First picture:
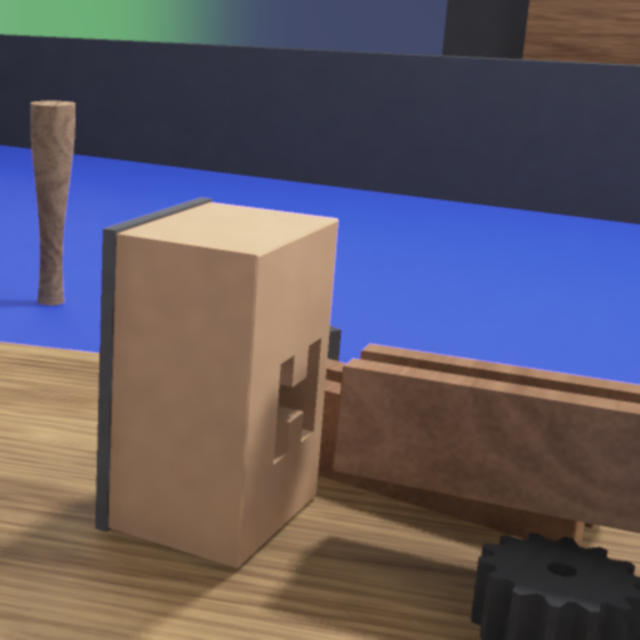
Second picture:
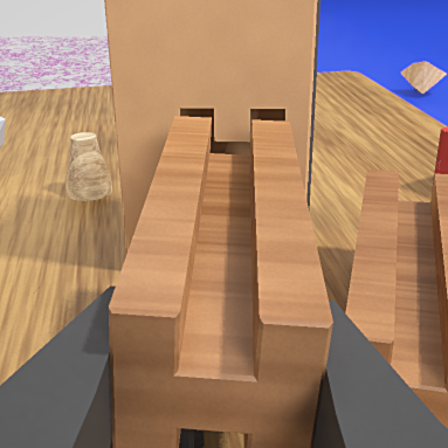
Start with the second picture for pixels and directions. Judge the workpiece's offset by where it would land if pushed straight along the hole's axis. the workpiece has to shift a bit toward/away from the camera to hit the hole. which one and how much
away, 2.4 mm

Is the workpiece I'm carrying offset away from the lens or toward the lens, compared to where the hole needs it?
It's offset toward the lens.

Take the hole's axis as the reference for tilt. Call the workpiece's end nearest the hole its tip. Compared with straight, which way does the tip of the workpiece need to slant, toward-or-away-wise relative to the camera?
Toward the camera

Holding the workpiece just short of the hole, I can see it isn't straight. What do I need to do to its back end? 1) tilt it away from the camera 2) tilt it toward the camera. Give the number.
1

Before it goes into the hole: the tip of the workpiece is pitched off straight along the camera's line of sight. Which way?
Away from the lens

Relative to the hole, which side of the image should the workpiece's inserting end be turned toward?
Right

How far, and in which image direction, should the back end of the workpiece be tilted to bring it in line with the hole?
6° to the left

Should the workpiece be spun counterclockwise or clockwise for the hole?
Counterclockwise
